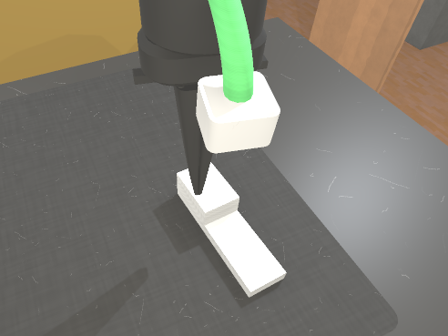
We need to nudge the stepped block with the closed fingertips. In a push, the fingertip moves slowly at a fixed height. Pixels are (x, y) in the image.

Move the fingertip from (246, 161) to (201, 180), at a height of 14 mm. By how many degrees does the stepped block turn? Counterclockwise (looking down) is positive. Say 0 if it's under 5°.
14
